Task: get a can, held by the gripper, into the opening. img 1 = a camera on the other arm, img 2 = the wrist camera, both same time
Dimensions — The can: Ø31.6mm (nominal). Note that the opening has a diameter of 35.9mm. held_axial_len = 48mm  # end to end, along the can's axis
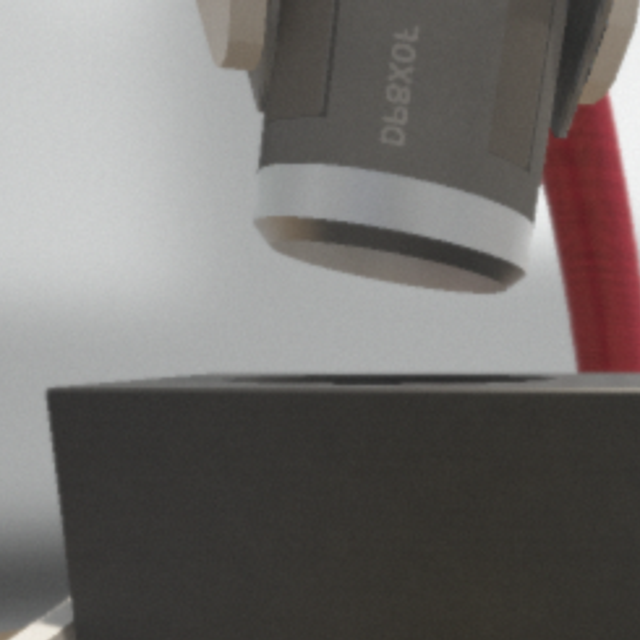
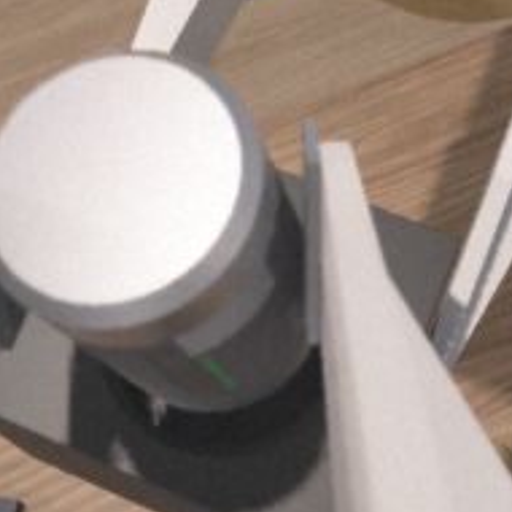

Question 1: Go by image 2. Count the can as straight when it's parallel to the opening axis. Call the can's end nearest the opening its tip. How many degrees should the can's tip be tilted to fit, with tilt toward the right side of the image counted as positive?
-10°
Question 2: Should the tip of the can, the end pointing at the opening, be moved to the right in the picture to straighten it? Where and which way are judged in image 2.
No
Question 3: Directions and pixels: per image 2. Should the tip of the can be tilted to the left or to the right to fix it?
The tip should be tilted to the left.
